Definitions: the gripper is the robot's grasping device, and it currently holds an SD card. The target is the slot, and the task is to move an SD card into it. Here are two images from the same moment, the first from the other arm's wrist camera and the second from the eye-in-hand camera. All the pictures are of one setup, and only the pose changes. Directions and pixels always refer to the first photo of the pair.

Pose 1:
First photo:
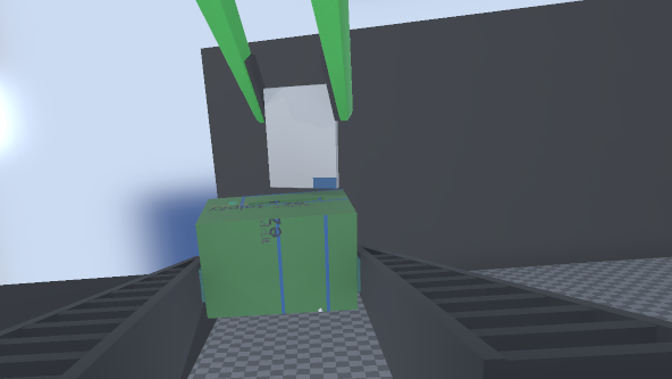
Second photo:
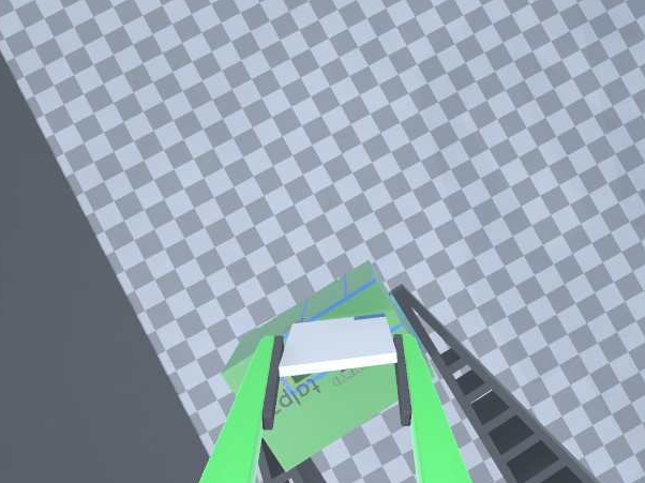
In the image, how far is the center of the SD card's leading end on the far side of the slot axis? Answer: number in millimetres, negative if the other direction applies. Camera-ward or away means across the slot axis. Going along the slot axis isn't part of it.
+7

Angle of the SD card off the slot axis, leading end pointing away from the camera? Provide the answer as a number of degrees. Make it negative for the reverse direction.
0

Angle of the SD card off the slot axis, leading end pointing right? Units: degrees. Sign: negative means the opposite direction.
0

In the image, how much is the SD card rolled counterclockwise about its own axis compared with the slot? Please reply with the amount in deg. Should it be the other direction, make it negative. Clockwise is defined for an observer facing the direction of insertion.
-26
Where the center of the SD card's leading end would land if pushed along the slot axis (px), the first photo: (304, 194)

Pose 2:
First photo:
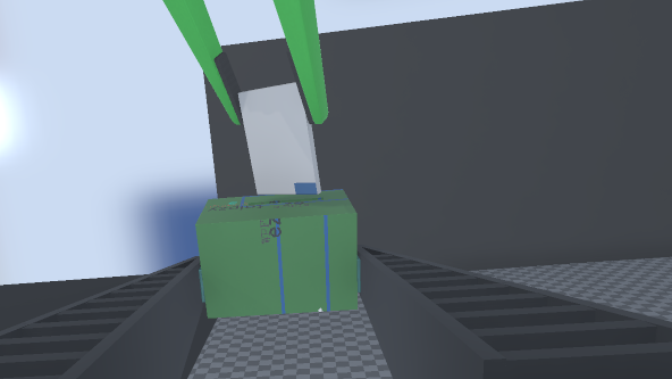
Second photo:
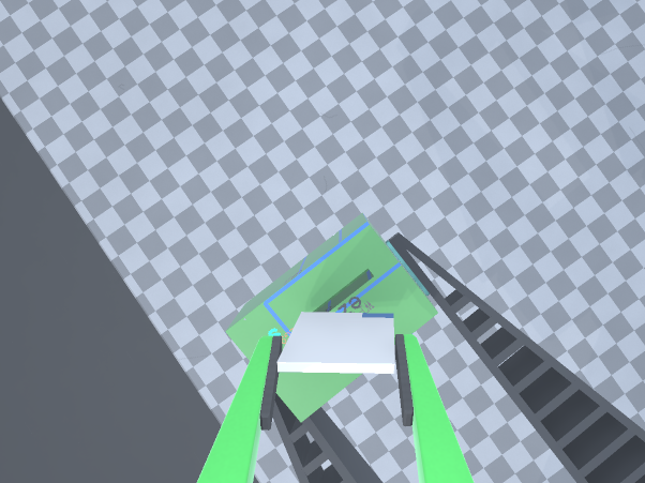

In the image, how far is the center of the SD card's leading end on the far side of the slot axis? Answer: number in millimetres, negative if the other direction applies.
-5

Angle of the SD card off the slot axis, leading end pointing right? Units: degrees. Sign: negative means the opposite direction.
+6

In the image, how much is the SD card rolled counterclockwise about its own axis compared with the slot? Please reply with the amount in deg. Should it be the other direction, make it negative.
-39
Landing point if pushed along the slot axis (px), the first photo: (288, 204)

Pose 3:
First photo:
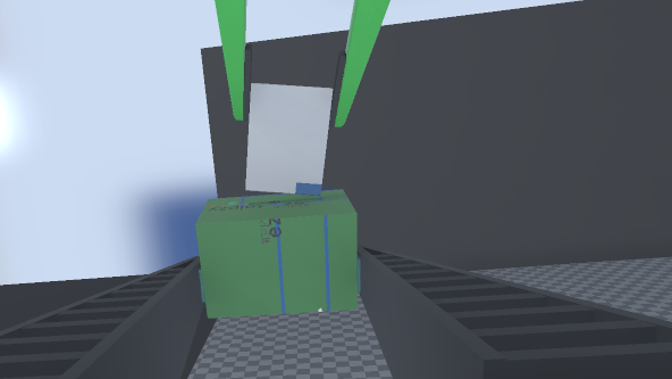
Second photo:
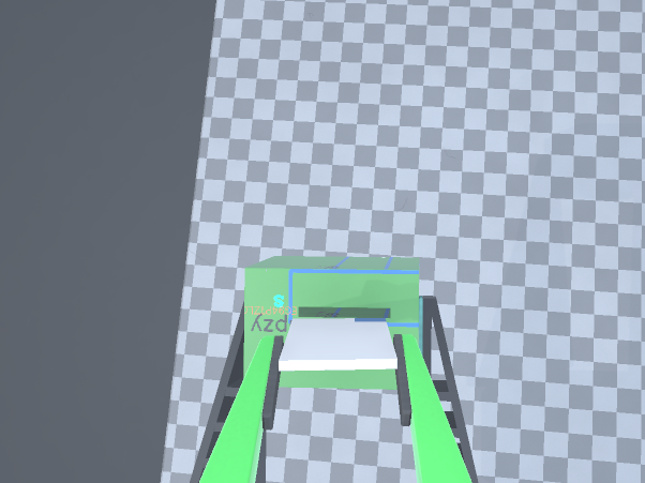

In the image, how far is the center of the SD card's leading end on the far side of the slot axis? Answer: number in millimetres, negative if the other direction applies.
-2

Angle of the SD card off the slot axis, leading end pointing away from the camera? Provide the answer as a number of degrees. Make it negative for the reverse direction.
+3

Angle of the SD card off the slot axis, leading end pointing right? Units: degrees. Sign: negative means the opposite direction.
-8

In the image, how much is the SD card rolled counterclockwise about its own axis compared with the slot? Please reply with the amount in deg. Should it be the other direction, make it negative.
-1
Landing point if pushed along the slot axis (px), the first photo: (283, 202)

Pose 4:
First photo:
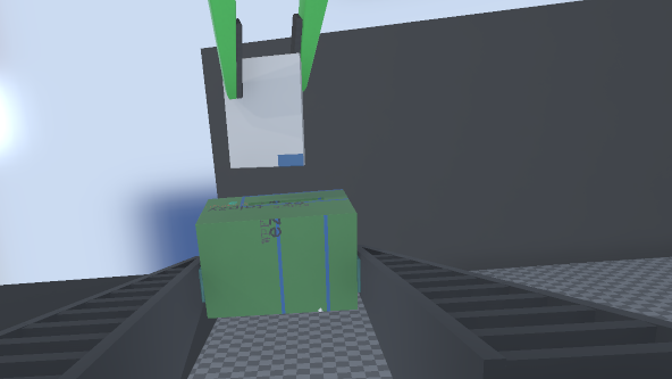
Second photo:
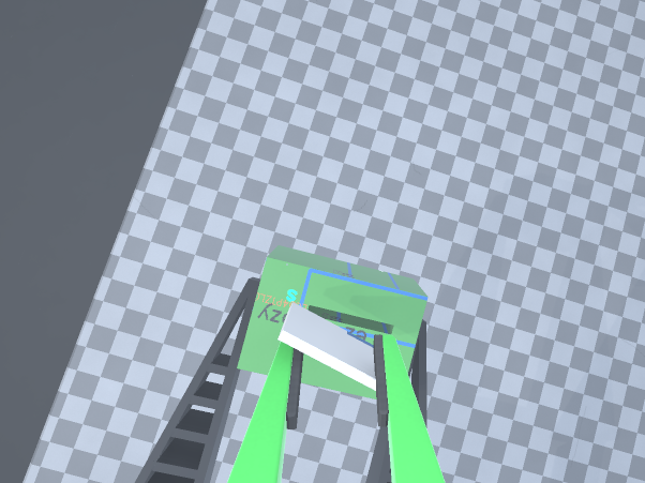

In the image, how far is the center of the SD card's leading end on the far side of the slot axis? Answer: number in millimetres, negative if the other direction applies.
0

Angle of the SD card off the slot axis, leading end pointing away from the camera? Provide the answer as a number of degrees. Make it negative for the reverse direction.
-2

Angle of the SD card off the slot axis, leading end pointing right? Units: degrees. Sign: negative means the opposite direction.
0

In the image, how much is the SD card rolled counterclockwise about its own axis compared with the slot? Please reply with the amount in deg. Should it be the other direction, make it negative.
-15
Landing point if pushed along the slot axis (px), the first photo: (269, 202)

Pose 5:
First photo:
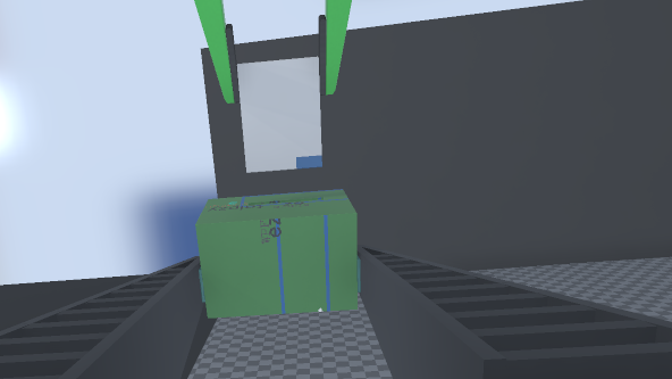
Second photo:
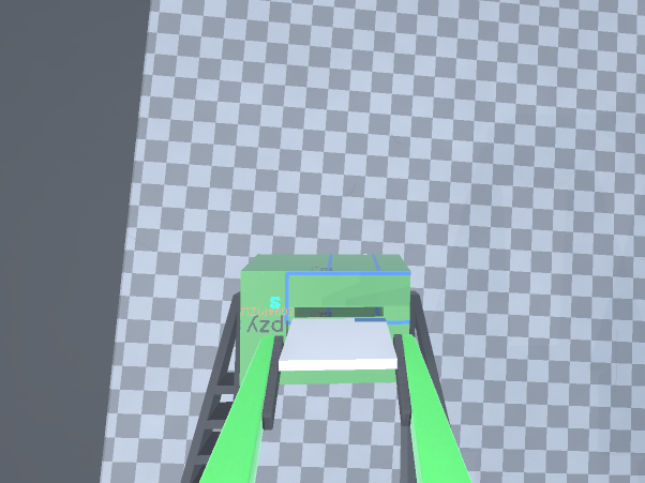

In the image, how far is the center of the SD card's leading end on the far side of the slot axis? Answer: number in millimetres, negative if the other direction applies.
0

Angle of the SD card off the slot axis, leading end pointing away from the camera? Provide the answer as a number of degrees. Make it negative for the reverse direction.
0

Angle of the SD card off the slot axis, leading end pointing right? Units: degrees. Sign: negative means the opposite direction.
0

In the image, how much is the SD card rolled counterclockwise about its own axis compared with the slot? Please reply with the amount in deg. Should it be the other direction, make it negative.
0
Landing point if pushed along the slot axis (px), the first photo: (286, 201)
